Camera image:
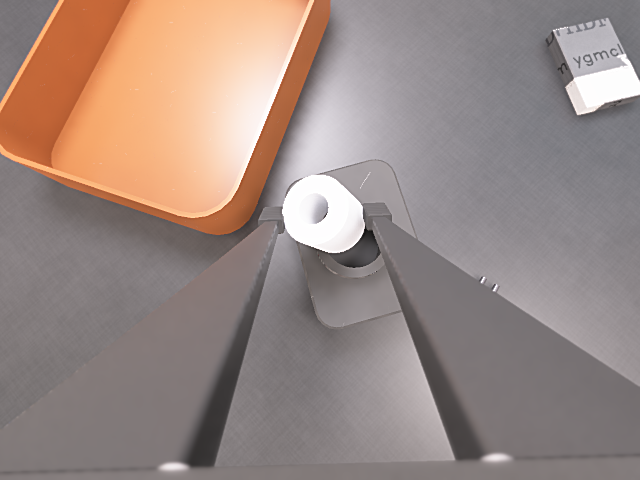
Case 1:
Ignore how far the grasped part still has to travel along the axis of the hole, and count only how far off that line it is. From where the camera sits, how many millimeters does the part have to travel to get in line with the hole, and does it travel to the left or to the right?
9.4 mm, to the right

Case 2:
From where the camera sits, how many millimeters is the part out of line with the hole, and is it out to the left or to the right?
9.4 mm, to the left

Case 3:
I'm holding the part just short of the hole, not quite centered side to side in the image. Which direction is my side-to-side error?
Leftward.

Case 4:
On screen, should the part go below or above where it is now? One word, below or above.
below

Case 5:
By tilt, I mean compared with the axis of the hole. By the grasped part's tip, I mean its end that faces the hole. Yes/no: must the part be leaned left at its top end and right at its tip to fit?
no
